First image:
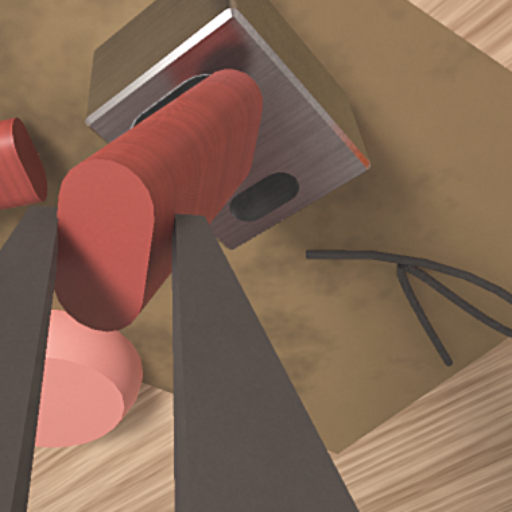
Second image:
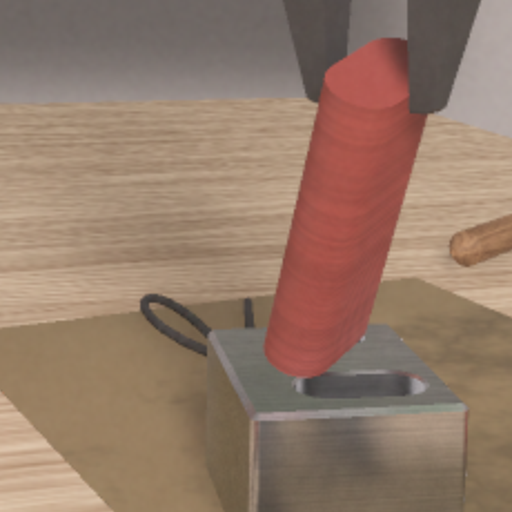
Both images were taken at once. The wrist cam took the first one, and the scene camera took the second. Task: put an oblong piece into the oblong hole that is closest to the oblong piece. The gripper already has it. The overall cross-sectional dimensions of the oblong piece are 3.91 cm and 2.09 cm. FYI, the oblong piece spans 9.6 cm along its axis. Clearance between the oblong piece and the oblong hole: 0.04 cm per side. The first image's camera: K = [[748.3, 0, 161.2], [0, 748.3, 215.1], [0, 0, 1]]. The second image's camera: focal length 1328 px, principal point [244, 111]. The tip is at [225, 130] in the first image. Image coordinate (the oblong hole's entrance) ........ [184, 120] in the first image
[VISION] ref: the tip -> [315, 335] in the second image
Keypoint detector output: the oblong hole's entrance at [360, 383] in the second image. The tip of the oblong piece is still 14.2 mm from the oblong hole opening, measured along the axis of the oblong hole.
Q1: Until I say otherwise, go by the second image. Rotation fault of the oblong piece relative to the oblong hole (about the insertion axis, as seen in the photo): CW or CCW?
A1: CCW
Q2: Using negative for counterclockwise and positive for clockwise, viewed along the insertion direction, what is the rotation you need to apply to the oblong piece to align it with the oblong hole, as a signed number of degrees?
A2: +44°
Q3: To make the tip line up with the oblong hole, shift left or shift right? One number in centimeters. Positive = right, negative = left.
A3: 1.36
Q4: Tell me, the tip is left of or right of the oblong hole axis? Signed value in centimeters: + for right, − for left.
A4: -1.36
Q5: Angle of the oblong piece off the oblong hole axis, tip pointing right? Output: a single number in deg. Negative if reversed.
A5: -10
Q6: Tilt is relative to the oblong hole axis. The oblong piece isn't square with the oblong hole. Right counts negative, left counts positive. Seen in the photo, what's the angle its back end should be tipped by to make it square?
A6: 10°
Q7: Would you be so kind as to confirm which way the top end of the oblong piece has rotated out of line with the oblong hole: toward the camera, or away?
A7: Toward
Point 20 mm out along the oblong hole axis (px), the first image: [186, 156]
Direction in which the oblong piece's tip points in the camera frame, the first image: [0.34, -0.35, 0.87]
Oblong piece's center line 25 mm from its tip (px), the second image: [331, 273]
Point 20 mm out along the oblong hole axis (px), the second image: [362, 319]
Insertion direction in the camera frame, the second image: [-0.02, 0.99, 0.14]
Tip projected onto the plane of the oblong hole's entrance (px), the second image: [314, 381]
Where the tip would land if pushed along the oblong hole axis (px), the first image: [222, 105]
